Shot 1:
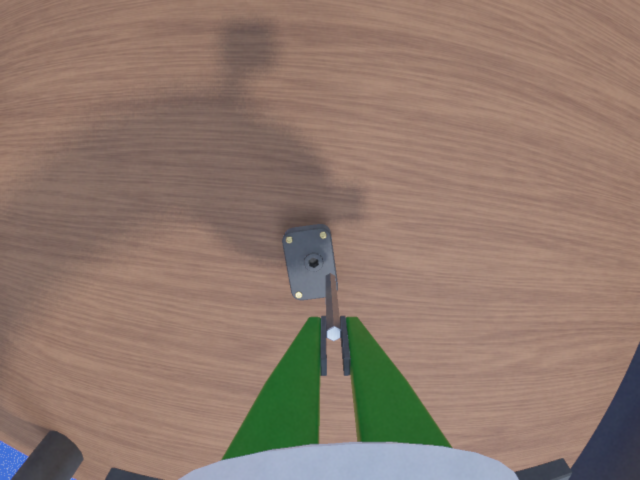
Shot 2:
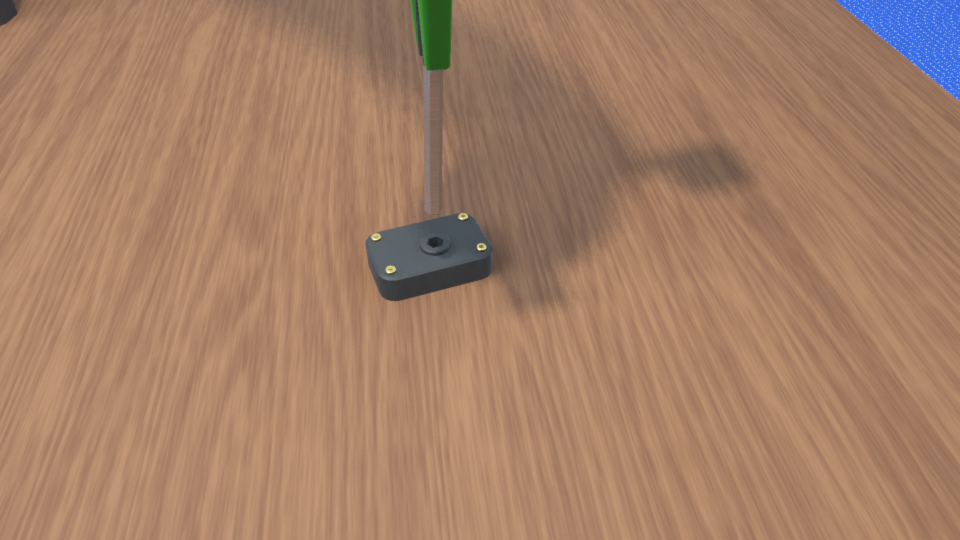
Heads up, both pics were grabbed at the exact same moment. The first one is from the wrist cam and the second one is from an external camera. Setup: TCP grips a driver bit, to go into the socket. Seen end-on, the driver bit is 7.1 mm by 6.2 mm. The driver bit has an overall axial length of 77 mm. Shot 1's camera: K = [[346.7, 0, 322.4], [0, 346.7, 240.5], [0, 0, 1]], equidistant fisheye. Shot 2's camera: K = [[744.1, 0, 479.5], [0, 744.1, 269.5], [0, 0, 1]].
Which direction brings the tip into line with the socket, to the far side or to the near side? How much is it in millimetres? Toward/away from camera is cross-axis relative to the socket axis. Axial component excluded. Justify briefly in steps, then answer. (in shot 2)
Shot 2: tip at (433, 210), socket at (435, 242)
Shot 1: tip at (330, 278), socket at (313, 262)
Let g be the gap along the axis, d the offset away from shot 2's camera, and s the offset to the right in shot 2
s ≈ -0.1 mm
In shot 2 it looks 12.8 mm out along the axis: 0.77 g + 0.63 d = 12.8
In shot 1 it looks 11.2 mm across the axis (right is positive): -1.0 d + 0.06 s = 11.2
Solving: g = 25.8 mm, d = -11.2 mm
Final answer: 11.2 mm to the far side
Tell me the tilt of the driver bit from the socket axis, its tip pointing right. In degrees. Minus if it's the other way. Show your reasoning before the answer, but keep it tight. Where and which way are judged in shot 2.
Tip at (433, 210)
50 mm back along its center line: (433, 100)
If it were straight, that would be at (427, 100)
The difference has a component of 6.0 px right
At about 2.75 px/mm, that's 6.0 / 2.75 = 2.2 mm
Its rear end leans asin(2.2 / 50) = 3° that way, so its tip points left
Final answer: -3
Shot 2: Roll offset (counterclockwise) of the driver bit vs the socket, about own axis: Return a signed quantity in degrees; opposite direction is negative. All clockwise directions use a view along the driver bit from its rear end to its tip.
-8
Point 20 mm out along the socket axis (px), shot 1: (312, 272)
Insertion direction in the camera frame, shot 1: [0.00, -0.25, 0.97]
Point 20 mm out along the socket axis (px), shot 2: (433, 205)
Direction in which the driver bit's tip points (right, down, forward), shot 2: [-0.04, 0.75, 0.66]
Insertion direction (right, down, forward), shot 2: [0.00, 0.75, 0.66]
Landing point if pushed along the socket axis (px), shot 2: (435, 258)
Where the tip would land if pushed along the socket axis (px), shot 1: (329, 265)
